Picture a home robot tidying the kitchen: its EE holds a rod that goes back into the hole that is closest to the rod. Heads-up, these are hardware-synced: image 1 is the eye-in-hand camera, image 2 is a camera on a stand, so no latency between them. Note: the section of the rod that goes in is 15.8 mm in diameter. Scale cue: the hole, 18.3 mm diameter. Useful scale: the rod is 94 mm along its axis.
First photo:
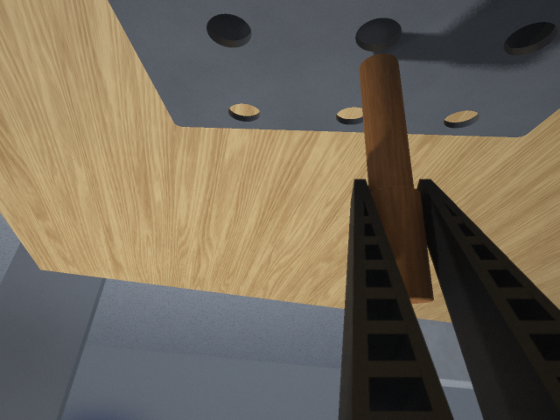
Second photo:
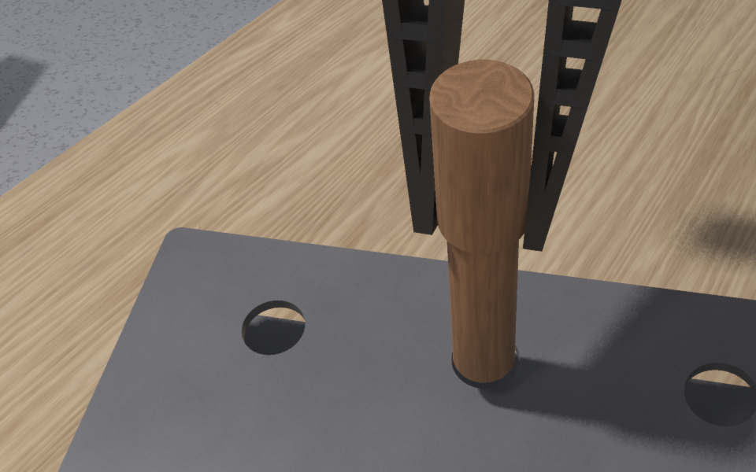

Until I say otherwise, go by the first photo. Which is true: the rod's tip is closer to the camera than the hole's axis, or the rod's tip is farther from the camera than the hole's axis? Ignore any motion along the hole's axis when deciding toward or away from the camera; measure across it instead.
Farther
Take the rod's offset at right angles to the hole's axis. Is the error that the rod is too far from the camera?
Yes
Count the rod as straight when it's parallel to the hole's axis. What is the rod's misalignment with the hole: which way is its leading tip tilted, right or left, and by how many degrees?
Left, 2.4 degrees
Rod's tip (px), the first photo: (378, 67)
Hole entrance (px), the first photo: (378, 35)
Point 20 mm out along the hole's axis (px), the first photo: (380, 77)
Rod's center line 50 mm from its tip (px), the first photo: (390, 179)
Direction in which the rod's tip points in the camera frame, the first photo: [0.00, -0.95, 0.32]
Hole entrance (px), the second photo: (485, 358)
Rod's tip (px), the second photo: (483, 355)
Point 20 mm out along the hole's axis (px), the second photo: (482, 318)
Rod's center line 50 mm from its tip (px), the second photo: (482, 236)
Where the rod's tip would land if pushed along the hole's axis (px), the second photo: (485, 377)
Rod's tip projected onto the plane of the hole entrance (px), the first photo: (377, 45)
